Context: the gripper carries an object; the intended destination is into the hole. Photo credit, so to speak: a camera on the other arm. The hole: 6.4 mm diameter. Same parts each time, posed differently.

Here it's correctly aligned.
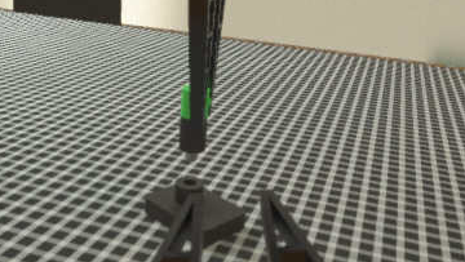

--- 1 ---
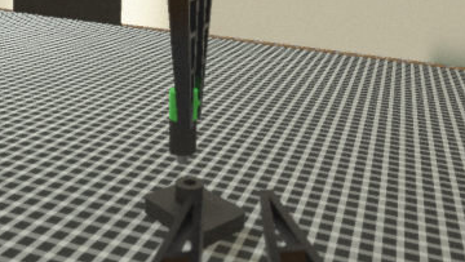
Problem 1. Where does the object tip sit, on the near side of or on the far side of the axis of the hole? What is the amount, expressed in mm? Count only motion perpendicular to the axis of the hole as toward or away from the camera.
3.5 mm to the near side
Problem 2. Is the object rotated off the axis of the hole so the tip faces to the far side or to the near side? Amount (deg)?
0°
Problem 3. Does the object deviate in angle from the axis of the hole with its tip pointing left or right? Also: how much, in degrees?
2° right
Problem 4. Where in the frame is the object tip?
[182, 162]
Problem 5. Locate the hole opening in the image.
[189, 182]
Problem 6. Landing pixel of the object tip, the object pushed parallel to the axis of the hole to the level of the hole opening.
[180, 185]

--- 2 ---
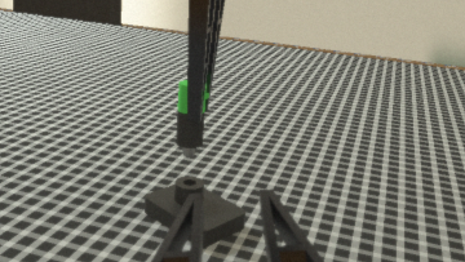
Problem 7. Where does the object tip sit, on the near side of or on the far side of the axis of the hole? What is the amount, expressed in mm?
0.3 mm to the near side
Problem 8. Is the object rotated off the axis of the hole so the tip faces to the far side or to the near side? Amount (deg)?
2° to the near side
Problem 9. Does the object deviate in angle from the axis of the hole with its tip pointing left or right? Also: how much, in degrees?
0°
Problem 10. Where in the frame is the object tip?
[188, 155]
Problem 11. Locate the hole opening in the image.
[189, 182]
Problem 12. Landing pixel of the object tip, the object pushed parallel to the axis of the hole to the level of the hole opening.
[186, 182]

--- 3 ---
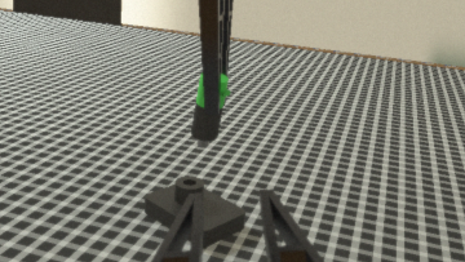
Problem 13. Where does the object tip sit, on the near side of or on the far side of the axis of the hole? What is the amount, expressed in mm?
0.6 mm to the near side
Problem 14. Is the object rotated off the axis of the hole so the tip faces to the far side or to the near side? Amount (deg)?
8° to the far side
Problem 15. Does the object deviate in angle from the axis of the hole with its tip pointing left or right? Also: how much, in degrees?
6° left
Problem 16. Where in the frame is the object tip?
[202, 145]
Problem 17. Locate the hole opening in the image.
[189, 182]
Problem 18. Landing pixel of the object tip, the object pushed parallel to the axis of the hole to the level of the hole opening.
[199, 183]

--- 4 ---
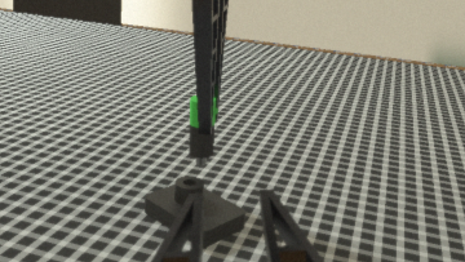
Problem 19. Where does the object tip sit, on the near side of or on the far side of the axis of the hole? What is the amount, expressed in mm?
22.0 mm to the far side
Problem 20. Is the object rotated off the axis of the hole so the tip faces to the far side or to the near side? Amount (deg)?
2° to the far side
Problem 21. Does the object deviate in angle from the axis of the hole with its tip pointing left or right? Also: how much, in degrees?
2° right
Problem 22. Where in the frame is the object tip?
[201, 163]
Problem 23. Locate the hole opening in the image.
[189, 182]
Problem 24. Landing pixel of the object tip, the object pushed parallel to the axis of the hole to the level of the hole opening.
[201, 163]
